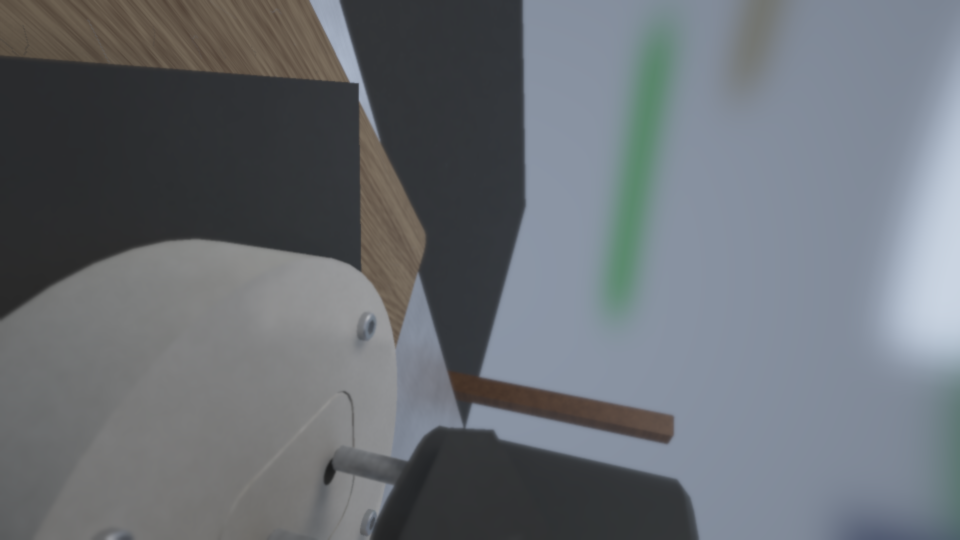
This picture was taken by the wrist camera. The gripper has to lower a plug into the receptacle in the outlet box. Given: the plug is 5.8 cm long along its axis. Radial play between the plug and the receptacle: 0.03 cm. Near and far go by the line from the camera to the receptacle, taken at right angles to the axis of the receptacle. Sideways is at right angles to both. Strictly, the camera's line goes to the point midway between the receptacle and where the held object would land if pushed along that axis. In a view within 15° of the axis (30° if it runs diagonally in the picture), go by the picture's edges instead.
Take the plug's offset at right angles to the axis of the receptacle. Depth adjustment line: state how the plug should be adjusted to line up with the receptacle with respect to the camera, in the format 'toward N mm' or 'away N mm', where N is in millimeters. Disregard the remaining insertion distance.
away 2.4 mm

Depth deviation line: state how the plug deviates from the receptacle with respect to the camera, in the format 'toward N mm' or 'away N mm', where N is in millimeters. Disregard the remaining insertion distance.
toward 2.4 mm

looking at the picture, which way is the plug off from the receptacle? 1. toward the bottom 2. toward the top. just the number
2

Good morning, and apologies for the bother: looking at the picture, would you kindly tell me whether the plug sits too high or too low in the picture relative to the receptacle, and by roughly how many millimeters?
Too high, by 2.2 mm
